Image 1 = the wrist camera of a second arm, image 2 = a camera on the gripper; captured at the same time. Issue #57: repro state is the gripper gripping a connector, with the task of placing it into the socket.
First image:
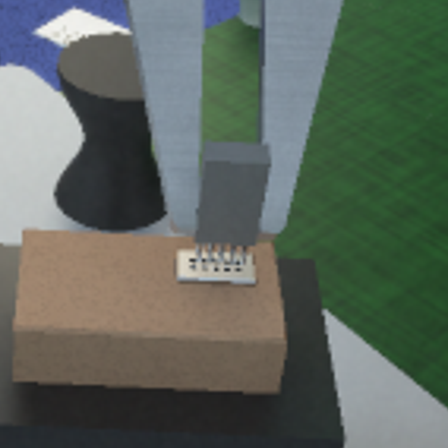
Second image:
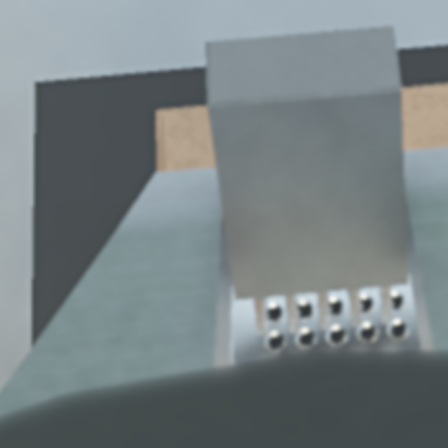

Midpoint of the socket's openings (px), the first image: (215, 265)
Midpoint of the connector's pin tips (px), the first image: (220, 258)
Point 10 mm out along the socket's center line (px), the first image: (220, 229)
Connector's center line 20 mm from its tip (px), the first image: (230, 193)
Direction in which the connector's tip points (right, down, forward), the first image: [-0.05, 0.66, 0.75]
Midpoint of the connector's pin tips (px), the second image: (323, 311)
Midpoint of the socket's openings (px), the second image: (335, 321)
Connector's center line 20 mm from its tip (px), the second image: (311, 165)
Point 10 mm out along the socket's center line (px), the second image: (330, 267)
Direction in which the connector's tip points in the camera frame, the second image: [0.03, 0.71, 0.70]
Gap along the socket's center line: 2.0 mm
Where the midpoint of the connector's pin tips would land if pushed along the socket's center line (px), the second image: (325, 321)
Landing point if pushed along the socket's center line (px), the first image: (219, 265)
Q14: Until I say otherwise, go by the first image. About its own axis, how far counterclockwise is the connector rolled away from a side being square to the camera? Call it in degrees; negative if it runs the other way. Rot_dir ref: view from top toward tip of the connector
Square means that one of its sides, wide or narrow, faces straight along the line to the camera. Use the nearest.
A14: +9
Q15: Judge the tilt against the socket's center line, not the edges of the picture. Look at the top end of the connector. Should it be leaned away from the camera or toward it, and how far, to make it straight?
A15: Away from the camera, 8 degrees
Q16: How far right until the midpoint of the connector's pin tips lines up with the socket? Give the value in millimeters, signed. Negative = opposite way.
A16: -0.9
